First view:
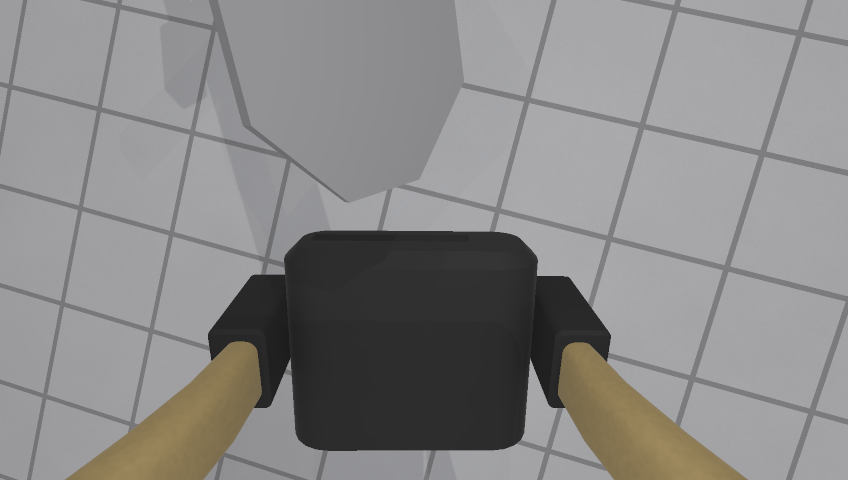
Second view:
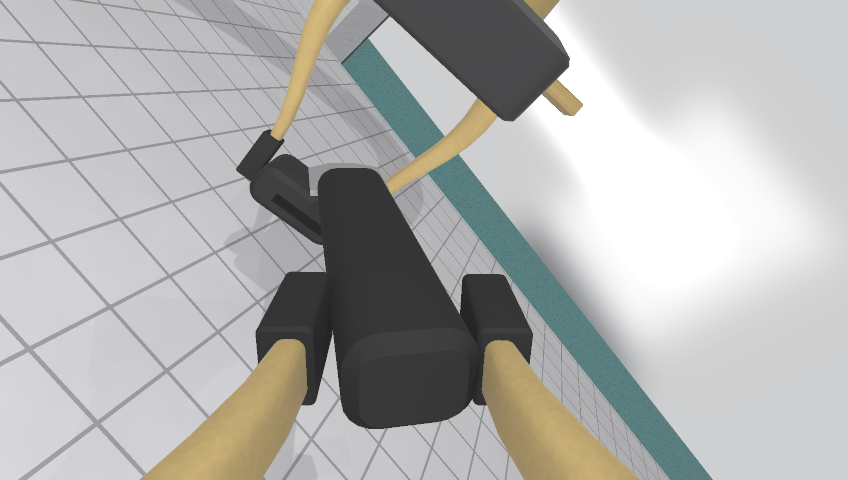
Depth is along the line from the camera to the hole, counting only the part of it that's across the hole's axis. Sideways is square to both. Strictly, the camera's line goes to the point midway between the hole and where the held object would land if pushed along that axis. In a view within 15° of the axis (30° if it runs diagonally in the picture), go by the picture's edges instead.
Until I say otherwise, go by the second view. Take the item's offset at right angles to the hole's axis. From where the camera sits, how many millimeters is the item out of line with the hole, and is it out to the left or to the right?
3 mm, to the right

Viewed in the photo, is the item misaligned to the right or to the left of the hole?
Right

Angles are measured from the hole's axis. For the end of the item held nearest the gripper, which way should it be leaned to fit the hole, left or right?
left

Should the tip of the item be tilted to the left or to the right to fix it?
The tip should be tilted to the right.

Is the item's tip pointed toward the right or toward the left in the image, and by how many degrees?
Toward the left, 10°

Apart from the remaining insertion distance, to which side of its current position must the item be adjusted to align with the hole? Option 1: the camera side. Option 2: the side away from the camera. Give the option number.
2

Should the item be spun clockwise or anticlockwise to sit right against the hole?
clockwise
